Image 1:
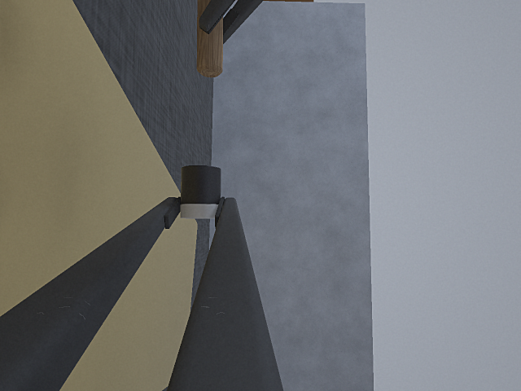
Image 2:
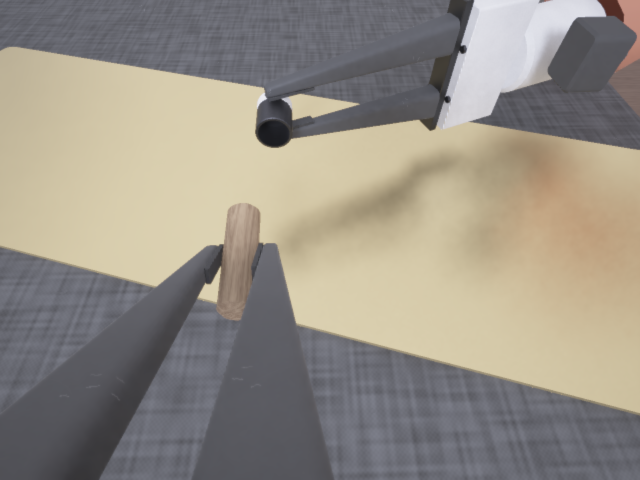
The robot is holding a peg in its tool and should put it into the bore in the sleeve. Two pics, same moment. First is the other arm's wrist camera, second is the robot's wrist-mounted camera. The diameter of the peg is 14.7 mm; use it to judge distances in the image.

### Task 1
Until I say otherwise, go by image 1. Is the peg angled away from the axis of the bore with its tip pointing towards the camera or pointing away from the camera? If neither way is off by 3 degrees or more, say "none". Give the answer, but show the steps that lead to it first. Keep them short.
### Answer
Tip at [209, 73]
20 mm back along its center line: [210, 39]
If it were straight, that would be at [210, 39]
The difference has a component of 0.1 px towards the camera
At about 0.98 px/mm, that's 0.1 / 0.98 = 0.1 mm
Its rear end leans asin(0.1 / 20) = 0° that way
So: none

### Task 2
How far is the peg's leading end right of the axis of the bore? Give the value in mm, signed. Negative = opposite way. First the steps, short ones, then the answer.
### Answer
Tip at [209, 73], bore at [201, 168]
Gap along the axis ≈ 56.6 mm
Pushed straight in, it lands at [208, 171]
Its miss has a component of 6.7 px right
Scale that way ≈ 1.89 px/mm
Offset = 6.7 / 1.89 = 3.5 mm
So: 3.5

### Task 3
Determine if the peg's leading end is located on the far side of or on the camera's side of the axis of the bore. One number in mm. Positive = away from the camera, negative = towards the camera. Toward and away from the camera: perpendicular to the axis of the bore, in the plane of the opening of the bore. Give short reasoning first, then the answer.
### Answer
Image 1: tip at [209, 73], bore at [201, 168]
Image 2: tip at [244, 210], bore at [273, 133]
Let g be the gap along the axis, d the offset away from image 1's camera, and s the offset to the right in image 1
s ≈ 3.5 mm
In image 1 it looks 54.1 mm out along the axis: 0.99 g - 0.15 d = 54.1
In image 2 it looks -12.0 mm across the axis (right is positive): -0.96 d - 0.27 s = -12.0
Solving: g = 56.4 mm, d = 11.5 mm
So: 11.5
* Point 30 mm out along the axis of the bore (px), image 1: [202, 111]
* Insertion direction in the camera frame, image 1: [-0.01, 1.00, -0.07]
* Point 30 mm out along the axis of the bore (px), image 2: [272, 172]
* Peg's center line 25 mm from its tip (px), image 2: [240, 256]
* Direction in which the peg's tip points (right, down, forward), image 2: [-0.05, -0.81, 0.59]
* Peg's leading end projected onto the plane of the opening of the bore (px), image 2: [251, 131]

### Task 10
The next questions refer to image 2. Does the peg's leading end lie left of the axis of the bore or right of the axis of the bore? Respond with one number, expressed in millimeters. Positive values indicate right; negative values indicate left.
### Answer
-12.0

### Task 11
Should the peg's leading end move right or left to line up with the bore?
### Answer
Right
